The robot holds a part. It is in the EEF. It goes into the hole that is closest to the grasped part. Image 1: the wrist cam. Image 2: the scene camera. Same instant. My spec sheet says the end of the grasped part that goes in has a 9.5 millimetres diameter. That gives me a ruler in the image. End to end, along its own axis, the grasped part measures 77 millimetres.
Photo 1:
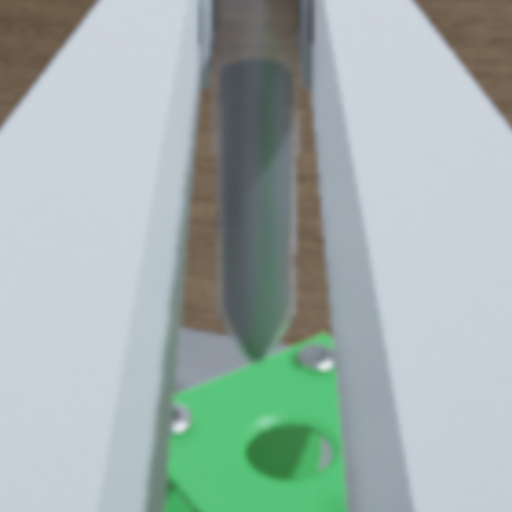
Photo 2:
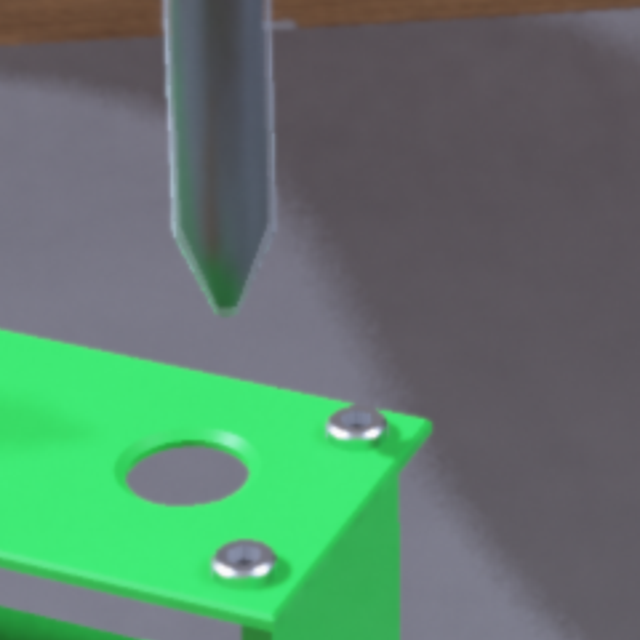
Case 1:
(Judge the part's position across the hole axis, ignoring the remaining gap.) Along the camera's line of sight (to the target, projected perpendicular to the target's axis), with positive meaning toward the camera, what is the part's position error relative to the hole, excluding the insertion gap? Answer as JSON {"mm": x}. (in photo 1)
{"mm": -0.8}
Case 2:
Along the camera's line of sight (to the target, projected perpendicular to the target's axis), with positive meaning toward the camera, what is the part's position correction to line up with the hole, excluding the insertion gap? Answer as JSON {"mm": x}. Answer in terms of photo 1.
{"mm": 0.8}
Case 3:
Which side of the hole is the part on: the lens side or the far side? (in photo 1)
the far side
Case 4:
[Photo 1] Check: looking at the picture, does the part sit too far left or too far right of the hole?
Too far left
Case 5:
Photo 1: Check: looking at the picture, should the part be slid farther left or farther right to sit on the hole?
Farther right
